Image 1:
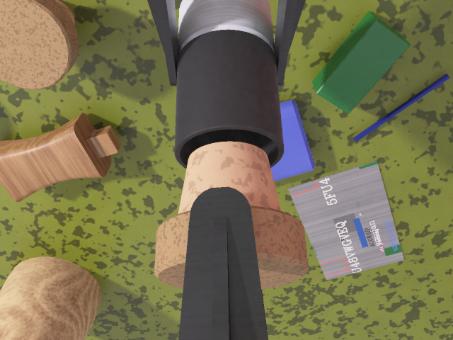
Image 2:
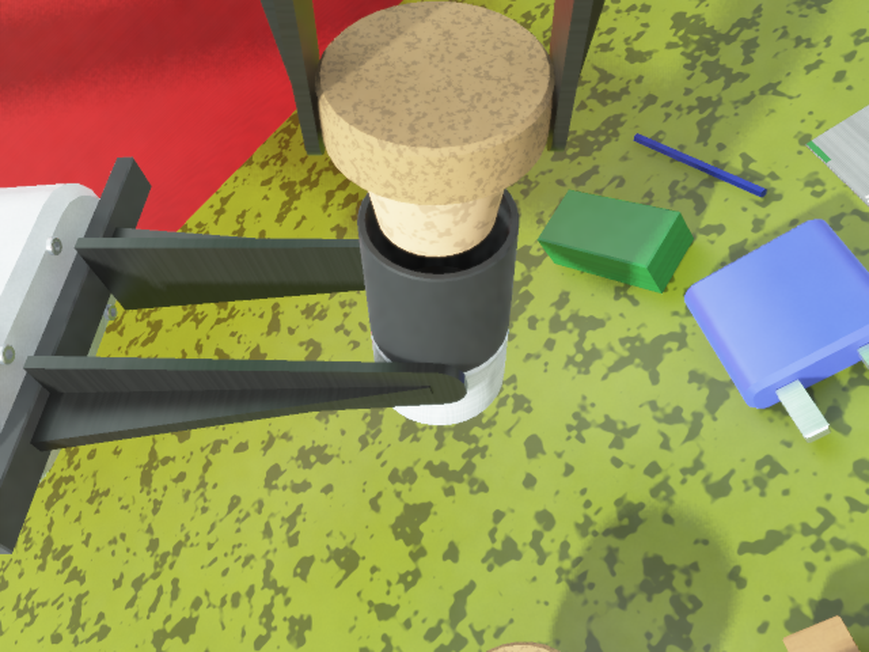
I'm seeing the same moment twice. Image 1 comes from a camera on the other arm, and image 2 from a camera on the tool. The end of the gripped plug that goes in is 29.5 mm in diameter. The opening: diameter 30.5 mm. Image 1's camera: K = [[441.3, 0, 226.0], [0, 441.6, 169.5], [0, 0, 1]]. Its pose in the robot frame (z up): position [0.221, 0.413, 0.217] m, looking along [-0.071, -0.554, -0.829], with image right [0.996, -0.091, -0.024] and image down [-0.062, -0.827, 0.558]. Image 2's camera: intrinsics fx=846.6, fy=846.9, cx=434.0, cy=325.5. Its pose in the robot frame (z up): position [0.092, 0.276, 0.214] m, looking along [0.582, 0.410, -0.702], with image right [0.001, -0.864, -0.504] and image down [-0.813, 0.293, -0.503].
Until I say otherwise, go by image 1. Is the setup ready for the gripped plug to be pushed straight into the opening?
Yes. It's lined up and straight, so push it straight in.
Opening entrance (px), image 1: [229, 155]
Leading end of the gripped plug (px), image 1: [228, 161]
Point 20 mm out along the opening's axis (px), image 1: [231, 216]
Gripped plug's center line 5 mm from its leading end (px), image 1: [228, 176]
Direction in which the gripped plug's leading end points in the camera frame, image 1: [-0.02, -0.89, 0.45]
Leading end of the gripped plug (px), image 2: [436, 210]
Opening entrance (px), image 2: [438, 217]
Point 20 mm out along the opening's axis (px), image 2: [437, 144]
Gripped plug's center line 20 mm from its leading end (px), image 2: [435, 136]
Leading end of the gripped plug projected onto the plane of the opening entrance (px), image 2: [436, 218]
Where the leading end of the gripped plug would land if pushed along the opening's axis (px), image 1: [228, 155]
